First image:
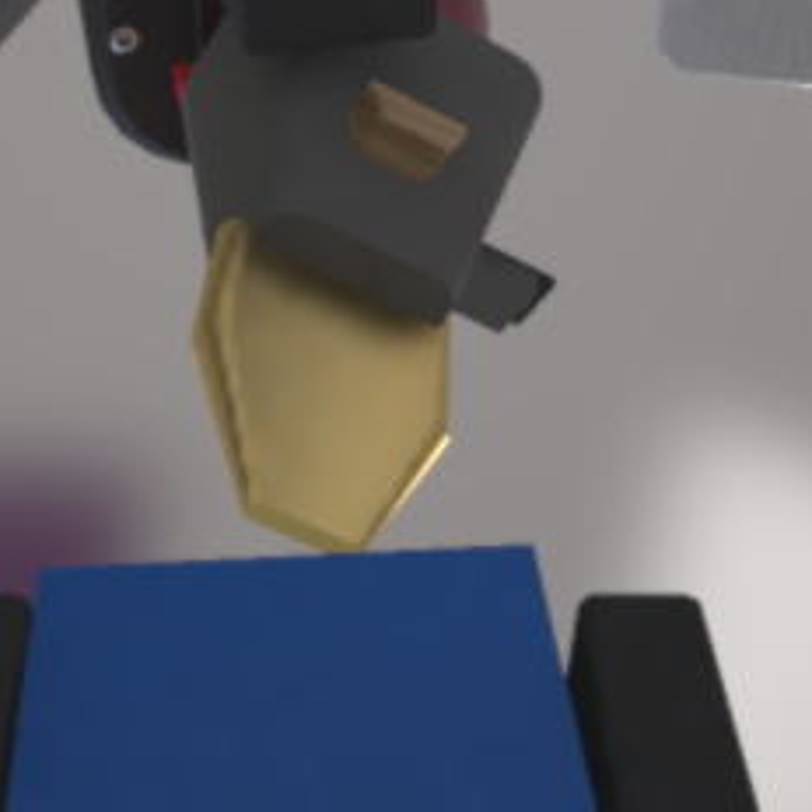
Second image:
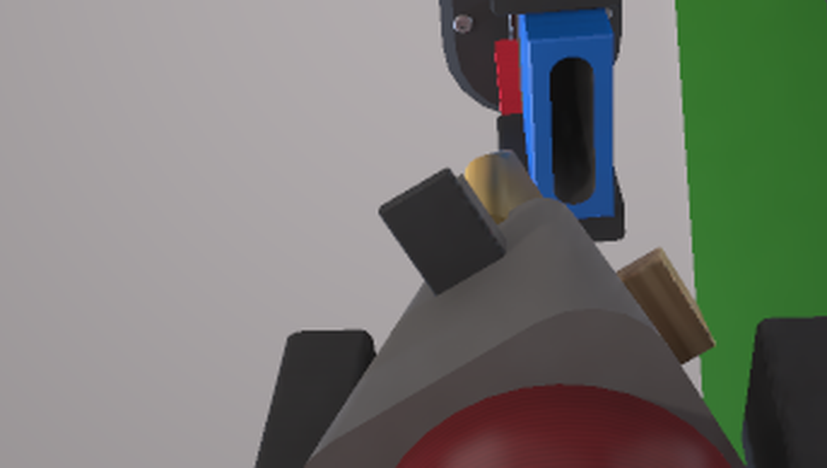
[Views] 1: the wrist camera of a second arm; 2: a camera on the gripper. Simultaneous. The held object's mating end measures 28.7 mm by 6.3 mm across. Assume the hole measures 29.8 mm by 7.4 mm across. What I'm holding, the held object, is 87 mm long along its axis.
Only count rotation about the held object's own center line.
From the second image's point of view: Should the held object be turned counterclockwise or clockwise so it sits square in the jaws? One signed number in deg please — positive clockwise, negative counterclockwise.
+28
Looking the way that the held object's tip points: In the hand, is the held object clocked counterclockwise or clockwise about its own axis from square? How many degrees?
counterclockwise, 28°
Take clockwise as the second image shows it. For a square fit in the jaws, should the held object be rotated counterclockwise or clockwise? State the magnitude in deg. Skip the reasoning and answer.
clockwise, 28°
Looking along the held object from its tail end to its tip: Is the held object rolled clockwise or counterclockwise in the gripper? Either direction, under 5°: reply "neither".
counterclockwise
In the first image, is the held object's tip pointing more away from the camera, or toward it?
toward
